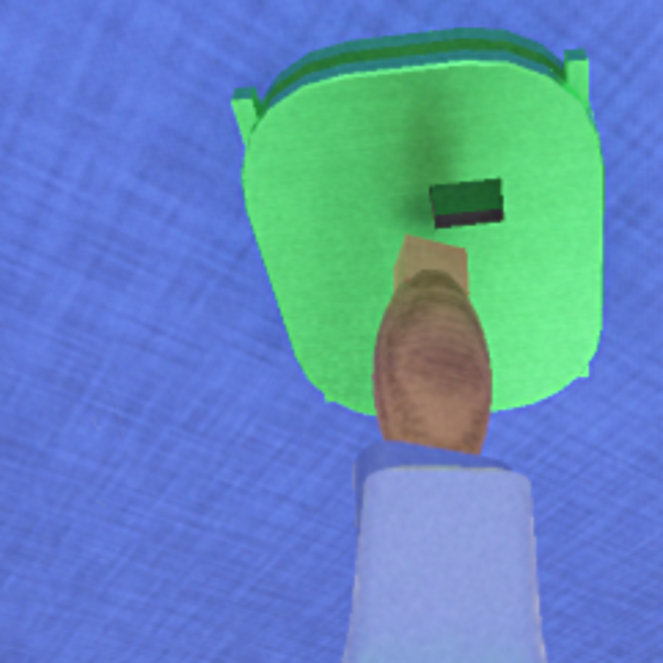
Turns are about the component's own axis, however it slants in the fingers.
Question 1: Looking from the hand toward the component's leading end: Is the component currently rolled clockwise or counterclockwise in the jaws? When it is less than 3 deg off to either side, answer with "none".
Clockwise

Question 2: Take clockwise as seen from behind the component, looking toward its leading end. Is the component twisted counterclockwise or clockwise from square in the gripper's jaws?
Clockwise

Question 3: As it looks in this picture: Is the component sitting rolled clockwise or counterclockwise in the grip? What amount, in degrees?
17.6 deg clockwise
